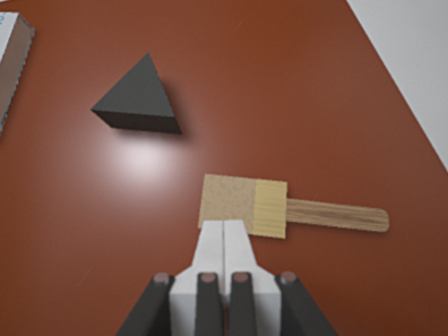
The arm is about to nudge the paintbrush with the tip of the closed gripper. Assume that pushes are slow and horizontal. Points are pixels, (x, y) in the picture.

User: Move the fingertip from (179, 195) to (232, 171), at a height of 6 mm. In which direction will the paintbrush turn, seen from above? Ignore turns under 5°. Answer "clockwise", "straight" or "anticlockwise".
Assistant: clockwise
